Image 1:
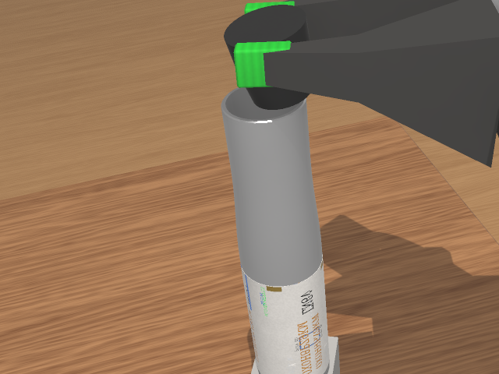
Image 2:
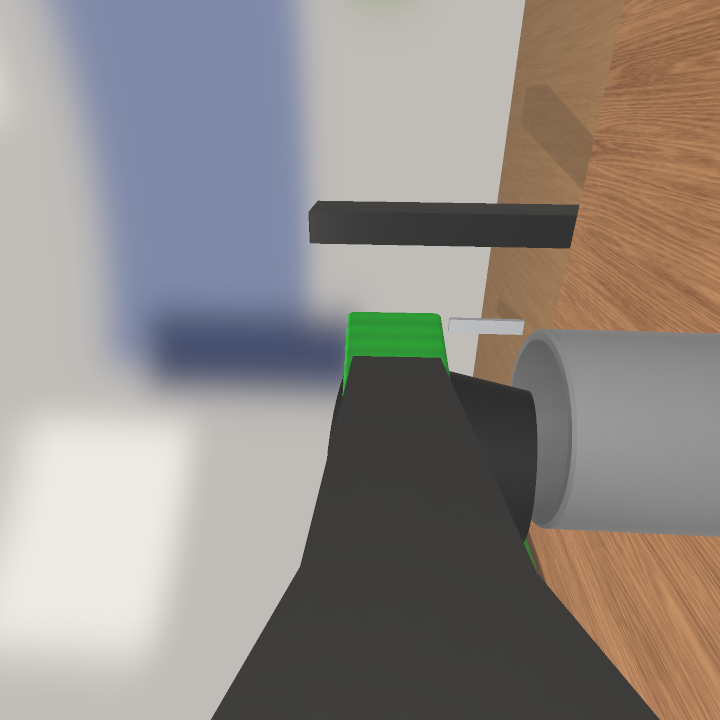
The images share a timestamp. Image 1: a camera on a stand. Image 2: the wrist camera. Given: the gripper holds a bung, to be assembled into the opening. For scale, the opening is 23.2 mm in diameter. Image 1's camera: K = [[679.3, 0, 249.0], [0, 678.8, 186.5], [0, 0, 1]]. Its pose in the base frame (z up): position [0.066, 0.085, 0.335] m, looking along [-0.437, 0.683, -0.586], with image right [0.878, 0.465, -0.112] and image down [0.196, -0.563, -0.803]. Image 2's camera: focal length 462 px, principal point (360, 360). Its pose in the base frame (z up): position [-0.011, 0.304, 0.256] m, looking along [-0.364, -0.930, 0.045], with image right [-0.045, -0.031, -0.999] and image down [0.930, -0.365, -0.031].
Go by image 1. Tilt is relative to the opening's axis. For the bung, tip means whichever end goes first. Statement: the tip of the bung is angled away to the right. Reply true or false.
true
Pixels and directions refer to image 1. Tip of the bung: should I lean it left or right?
Left.
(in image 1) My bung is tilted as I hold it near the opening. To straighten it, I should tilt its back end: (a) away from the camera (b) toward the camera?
a
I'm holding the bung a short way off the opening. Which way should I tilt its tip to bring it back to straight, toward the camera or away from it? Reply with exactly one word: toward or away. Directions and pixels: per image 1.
toward
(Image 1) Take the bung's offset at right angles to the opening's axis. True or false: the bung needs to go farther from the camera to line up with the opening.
True
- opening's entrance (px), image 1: (263, 99)
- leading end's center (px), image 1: (282, 91)
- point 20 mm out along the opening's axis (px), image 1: (256, 38)
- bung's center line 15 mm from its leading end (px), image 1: (270, 48)
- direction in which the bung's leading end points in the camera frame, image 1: [0.26, 0.74, 0.62]
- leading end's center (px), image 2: (522, 464)
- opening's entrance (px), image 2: (533, 425)
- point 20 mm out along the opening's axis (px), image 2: (383, 420)
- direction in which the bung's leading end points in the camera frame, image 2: [0.98, 0.08, -0.20]
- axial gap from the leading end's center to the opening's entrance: 3 mm
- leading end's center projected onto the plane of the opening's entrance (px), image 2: (543, 465)
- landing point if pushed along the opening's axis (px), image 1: (283, 98)
